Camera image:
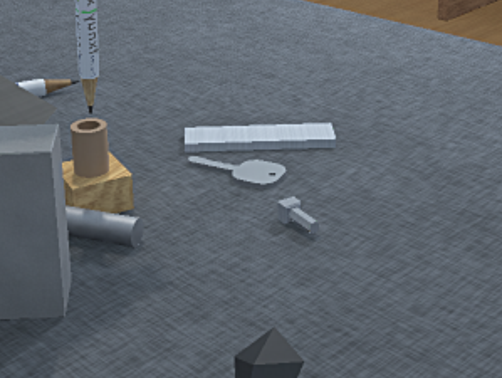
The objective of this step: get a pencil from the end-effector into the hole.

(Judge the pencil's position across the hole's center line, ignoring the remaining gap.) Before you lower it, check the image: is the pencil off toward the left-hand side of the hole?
No

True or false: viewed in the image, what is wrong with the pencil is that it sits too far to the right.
True

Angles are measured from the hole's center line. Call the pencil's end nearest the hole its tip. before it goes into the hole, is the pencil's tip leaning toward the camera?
no

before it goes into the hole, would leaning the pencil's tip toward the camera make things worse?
no
